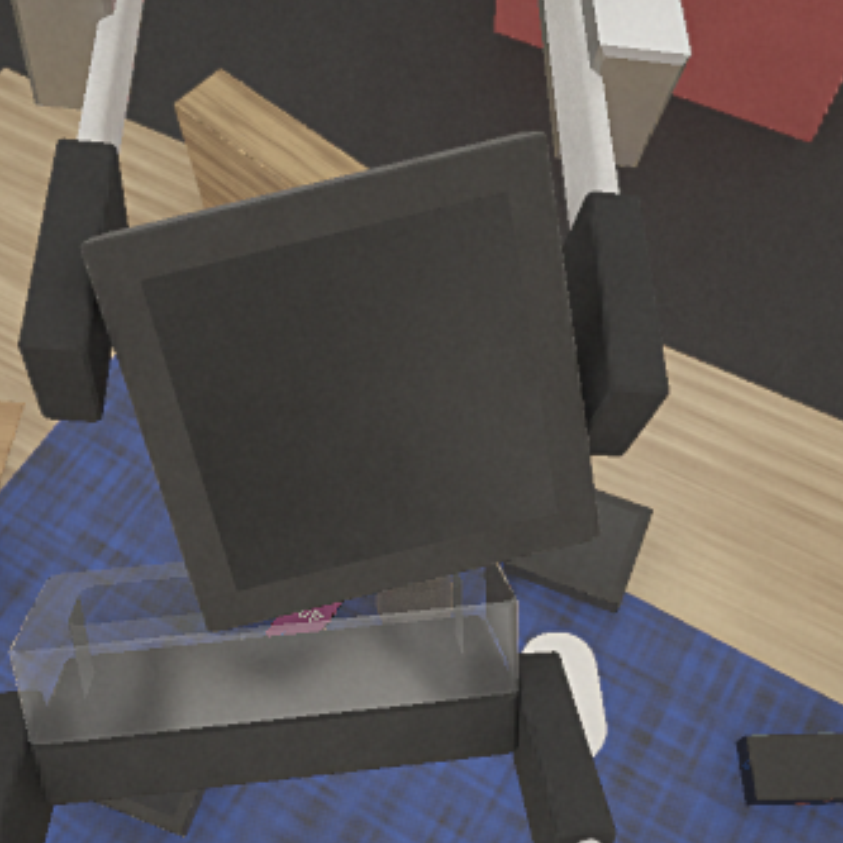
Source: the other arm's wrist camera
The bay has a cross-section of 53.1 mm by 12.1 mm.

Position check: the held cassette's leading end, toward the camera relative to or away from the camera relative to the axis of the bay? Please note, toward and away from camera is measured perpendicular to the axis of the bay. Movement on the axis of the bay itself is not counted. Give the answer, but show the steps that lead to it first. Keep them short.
Leading end at (400, 569), bay at (267, 587)
Gap along the axis ≈ 4.1 mm
Pushed straight in, it lands at (402, 597)
Its miss has a component of 22.9 px toward the camera
Scale that way ≈ 3.18 px/mm
Offset = 22.9 / 3.18 = 7.2 mm
Answer: toward
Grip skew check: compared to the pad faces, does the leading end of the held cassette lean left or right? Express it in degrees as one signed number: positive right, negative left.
18
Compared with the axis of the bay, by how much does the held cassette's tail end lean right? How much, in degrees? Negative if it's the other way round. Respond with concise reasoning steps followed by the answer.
Leading end at (400, 569)
30 mm back along its center line: (348, 348)
If it were straight, that would be at (387, 341)
The difference has a component of 38.7 px left
At about 8.37 px/mm, that's 38.7 / 8.37 = 4.6 mm
Its tail end leans asin(4.6 / 30) = 9° that way, so its leading end points right
Answer: -9
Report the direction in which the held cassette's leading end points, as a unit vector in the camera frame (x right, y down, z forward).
[0.22, 0.90, 0.39]
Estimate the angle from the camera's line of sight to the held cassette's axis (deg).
64
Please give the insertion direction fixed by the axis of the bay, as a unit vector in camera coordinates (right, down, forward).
[0.06, 0.93, 0.37]
